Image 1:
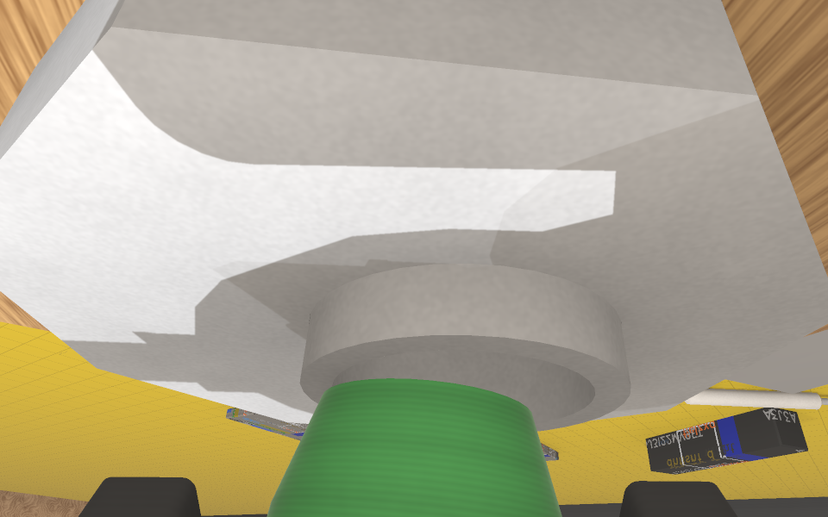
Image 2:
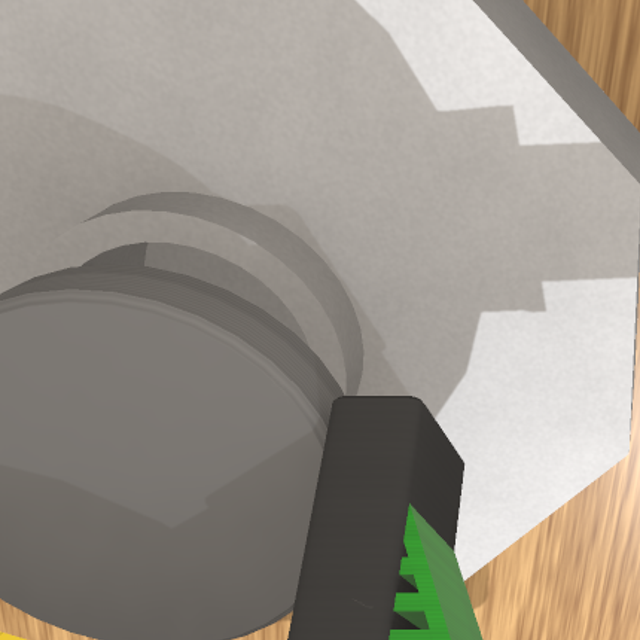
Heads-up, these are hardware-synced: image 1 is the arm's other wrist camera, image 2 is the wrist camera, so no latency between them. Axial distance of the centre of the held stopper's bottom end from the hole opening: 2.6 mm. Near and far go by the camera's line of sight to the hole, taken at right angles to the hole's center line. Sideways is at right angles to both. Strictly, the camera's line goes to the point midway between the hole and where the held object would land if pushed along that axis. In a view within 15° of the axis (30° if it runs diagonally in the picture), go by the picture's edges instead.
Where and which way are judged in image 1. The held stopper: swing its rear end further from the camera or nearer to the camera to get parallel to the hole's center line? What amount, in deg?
1 deg nearer

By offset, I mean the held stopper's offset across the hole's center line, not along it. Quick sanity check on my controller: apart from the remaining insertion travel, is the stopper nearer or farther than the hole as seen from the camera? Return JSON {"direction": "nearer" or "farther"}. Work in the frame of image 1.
{"direction": "nearer"}

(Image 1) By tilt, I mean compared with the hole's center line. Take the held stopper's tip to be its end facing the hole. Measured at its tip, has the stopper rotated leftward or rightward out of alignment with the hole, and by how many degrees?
Rightward, 3°

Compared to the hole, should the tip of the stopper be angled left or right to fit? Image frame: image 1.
Left.
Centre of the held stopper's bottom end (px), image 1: (425,411)
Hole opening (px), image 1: (461,397)
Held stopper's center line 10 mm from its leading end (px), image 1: (418,499)
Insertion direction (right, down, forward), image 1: [0.05, -0.86, 0.51]
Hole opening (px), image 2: (186,361)
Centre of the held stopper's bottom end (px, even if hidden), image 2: (216,386)
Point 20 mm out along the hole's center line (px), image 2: (106,439)
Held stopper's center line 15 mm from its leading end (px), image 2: (167,443)
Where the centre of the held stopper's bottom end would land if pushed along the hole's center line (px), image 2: (225,377)
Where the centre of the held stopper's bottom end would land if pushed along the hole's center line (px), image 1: (426,389)

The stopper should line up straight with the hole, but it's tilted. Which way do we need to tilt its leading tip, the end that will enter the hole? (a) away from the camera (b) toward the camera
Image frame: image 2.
b
